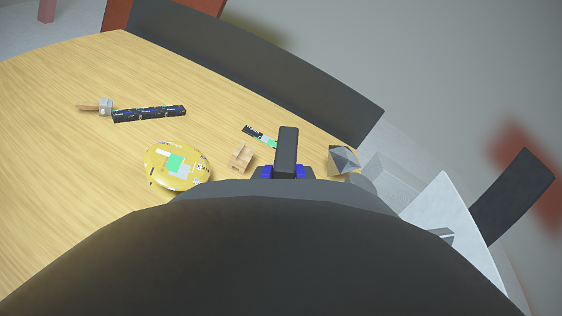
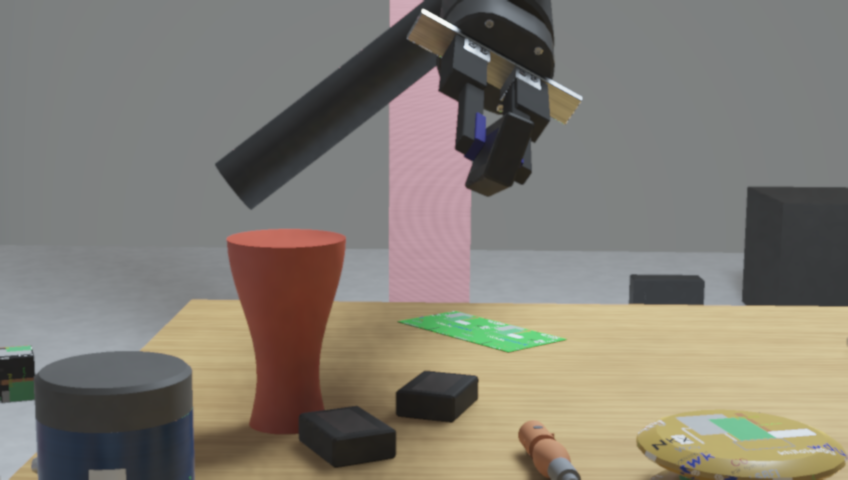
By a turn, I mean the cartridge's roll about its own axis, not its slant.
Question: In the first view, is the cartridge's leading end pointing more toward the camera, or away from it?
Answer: Away
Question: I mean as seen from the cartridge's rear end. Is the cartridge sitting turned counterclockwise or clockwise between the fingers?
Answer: Clockwise
